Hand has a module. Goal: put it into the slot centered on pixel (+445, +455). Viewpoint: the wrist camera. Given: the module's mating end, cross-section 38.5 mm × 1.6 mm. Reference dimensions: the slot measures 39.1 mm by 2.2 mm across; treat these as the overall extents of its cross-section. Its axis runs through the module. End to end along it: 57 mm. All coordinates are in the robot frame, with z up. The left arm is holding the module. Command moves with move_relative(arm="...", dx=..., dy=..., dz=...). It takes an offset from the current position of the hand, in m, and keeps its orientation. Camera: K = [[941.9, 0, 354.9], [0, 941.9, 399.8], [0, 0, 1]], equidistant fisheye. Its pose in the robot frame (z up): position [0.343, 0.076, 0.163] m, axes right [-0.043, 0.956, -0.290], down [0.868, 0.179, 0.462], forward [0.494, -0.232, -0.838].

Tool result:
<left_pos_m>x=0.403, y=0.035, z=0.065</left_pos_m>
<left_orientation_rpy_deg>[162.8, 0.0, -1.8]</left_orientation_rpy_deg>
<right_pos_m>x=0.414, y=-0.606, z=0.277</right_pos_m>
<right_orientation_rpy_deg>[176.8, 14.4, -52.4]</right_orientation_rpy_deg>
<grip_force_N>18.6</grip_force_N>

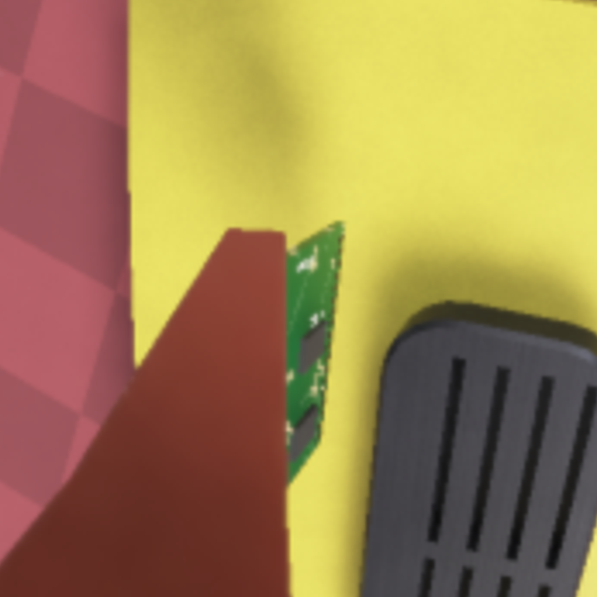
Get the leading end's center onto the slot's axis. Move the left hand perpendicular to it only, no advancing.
move_relative(arm="left", dx=0.022, dy=0.021, dz=0.000)
